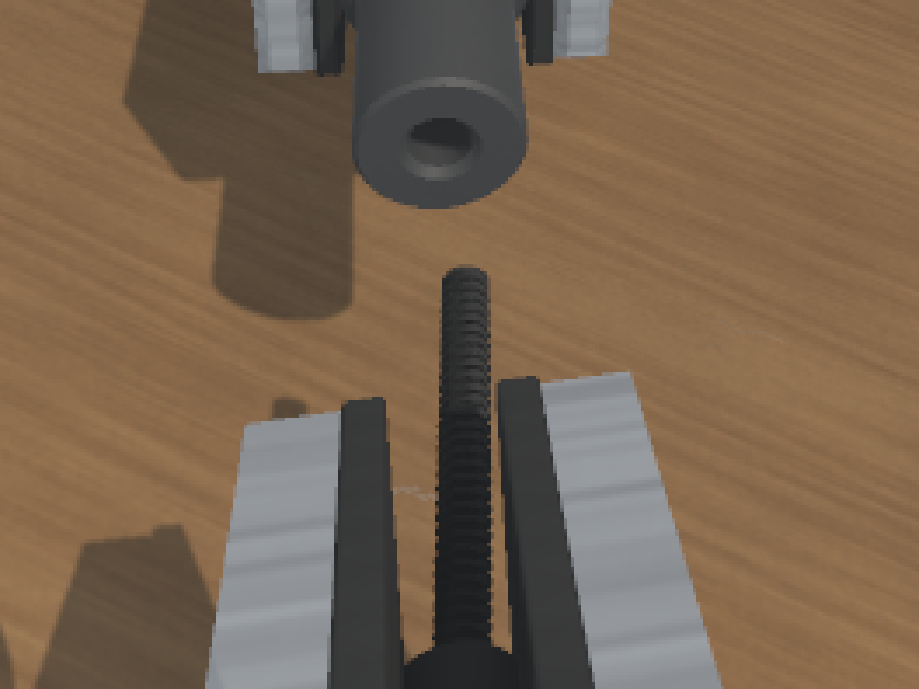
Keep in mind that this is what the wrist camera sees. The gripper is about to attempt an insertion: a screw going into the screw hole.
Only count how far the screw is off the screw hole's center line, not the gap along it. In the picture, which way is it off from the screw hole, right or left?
right
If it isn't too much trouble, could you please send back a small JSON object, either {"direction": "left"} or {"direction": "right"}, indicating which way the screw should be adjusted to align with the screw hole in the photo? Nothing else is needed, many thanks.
{"direction": "left"}
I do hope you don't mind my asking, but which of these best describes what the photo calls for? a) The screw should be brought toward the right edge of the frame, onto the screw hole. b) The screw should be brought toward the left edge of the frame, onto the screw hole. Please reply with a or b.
b
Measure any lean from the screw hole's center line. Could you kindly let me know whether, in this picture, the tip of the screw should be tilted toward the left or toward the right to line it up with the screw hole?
The tip should be tilted toward the left.
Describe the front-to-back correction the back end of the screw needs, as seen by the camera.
Leaning toward the camera
